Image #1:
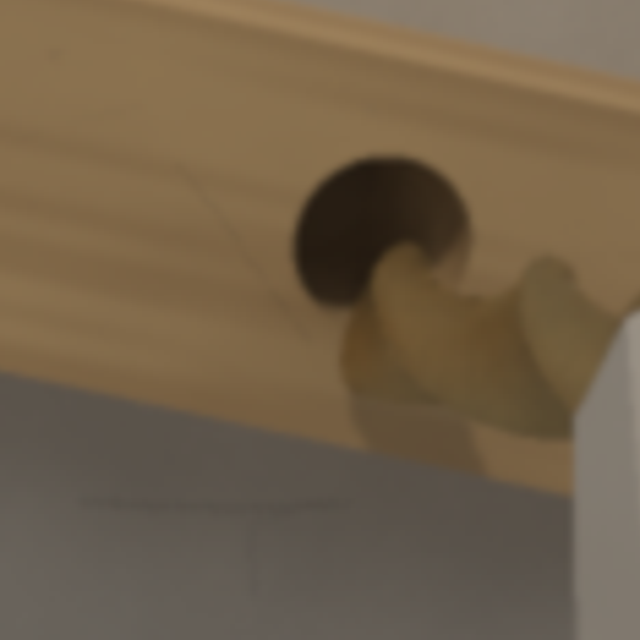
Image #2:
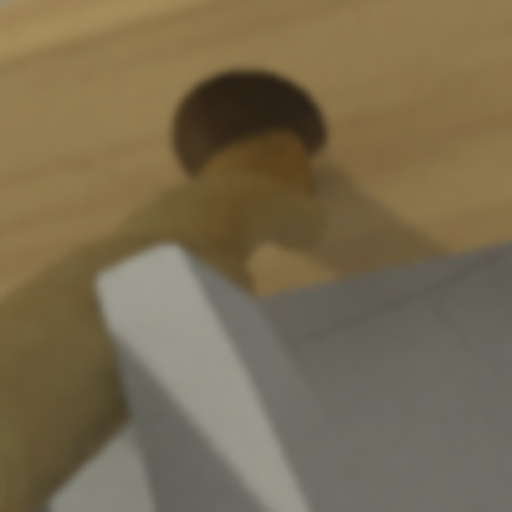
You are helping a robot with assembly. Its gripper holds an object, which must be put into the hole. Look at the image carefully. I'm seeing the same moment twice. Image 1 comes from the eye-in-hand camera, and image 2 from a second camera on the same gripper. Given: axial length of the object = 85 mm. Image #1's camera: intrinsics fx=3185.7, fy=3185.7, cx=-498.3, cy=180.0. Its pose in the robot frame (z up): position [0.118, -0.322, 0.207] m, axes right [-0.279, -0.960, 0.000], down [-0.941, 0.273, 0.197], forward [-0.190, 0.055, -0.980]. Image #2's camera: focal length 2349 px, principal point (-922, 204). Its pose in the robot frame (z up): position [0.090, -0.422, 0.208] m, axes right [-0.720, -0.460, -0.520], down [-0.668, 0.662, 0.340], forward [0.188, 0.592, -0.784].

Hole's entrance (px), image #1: (382, 242)
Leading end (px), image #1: (386, 321)
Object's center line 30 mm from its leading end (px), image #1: (568, 351)
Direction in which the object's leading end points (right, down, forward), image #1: [-0.02, -0.01, 1.00]
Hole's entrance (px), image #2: (247, 136)
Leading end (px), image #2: (283, 188)
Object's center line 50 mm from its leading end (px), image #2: (109, 325)
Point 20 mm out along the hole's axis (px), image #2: (209, 228)
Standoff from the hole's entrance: 1.0 mm
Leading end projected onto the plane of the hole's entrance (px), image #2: (284, 184)
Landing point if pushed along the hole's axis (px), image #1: (382, 317)

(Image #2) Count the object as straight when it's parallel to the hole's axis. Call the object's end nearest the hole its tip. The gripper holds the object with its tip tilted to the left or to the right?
The tip is tilted to the right.

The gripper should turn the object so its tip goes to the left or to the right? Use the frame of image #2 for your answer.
So the tip goes to the left.

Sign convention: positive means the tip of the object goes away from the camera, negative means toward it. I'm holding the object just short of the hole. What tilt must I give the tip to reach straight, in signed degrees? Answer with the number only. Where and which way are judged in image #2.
-8

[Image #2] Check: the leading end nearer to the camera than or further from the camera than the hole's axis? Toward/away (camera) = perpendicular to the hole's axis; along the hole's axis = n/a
Further

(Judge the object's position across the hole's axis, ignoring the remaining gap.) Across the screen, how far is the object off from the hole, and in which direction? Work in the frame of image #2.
3.5 mm to the right

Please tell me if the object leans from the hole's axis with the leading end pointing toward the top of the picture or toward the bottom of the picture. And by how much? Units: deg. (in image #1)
Down, 11 degrees
